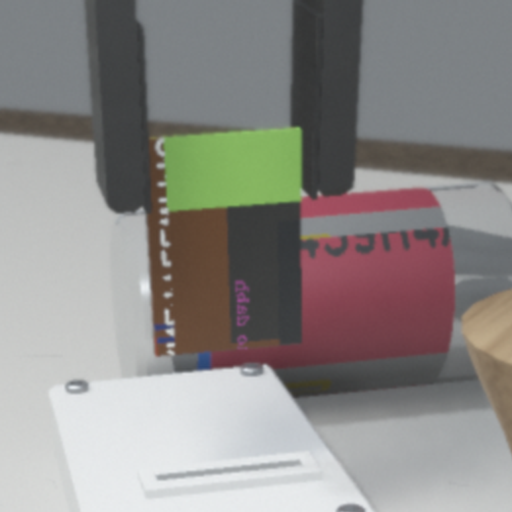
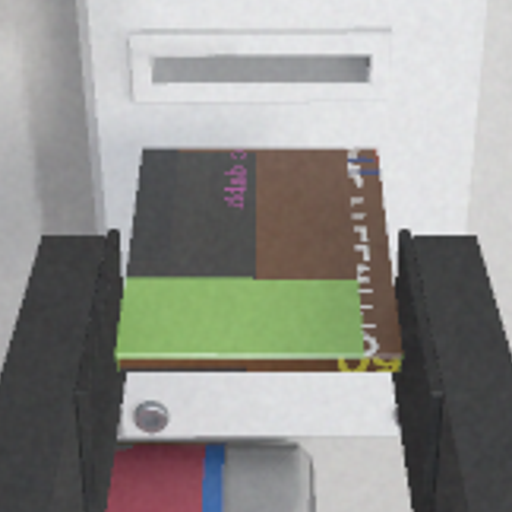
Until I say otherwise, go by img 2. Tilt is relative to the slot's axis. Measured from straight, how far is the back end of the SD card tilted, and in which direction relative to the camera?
5°, away from the camera
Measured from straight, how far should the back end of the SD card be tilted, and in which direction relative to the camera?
5°, toward the camera
